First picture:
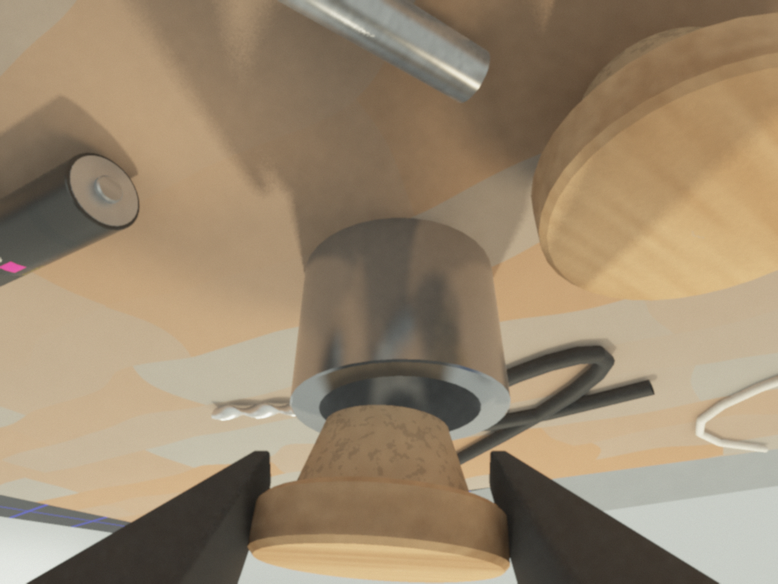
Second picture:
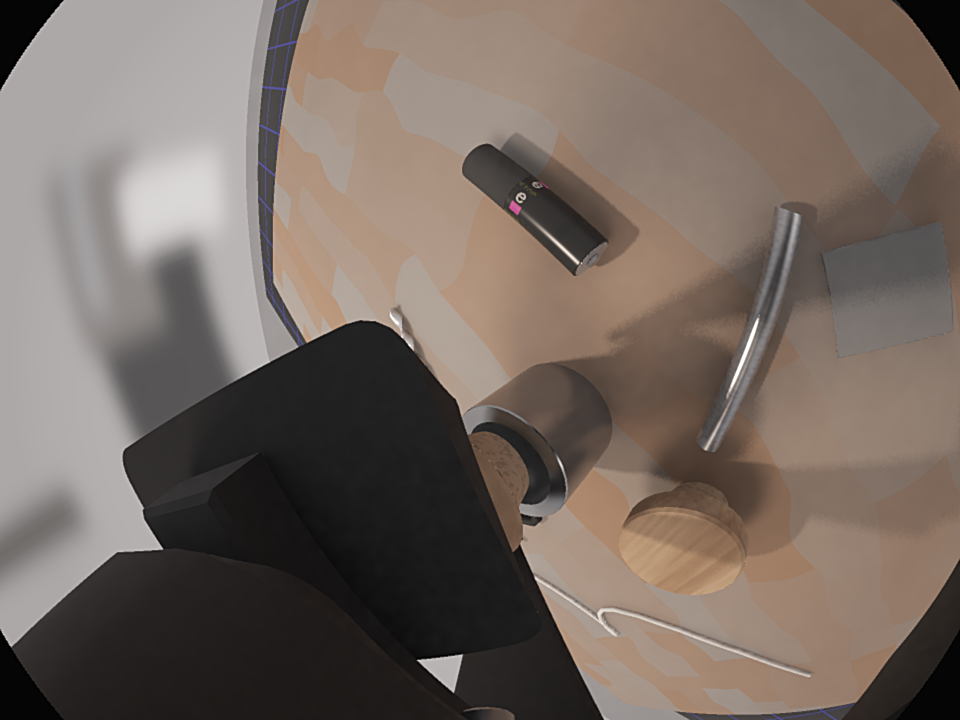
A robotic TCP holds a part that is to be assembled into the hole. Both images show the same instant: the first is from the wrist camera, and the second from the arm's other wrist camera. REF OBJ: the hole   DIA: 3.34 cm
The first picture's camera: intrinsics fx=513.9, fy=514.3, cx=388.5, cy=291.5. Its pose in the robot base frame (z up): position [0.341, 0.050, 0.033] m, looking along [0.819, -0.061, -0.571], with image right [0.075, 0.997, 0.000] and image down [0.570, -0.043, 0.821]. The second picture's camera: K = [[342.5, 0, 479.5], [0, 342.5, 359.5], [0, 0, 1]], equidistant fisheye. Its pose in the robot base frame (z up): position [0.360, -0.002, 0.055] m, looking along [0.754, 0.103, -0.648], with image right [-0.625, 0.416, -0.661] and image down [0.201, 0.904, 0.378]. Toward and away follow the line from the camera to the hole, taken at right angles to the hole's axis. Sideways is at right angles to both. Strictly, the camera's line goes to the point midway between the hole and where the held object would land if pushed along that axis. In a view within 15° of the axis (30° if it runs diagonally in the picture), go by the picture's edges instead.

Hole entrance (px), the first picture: (399, 411)
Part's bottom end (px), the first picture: (386, 429)
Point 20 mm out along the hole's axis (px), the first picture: (401, 514)
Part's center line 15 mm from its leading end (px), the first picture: (381, 508)
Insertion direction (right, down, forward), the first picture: [0.00, -0.82, 0.57]
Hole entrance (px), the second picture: (507, 465)
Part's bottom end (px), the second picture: (497, 465)
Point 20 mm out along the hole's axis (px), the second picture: (465, 502)
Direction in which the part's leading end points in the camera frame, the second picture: [0.68, -0.32, 0.66]
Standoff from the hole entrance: 4 mm
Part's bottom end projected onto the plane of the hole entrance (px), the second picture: (505, 459)
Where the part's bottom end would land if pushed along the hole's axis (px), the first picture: (386, 410)

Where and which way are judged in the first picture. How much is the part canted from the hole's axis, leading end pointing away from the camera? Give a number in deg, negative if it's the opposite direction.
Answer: 0

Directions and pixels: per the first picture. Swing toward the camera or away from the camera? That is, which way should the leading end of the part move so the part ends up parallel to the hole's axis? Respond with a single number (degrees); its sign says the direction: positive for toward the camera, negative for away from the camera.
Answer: 0

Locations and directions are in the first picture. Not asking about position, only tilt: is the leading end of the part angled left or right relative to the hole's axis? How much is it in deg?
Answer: 3° right

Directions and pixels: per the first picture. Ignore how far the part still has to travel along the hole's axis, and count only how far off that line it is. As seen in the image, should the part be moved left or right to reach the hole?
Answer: Right

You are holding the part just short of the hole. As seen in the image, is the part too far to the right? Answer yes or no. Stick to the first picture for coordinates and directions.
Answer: No

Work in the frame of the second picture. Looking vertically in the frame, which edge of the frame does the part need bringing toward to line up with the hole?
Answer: The bottom edge

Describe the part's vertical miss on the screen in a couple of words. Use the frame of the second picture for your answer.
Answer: Too far up
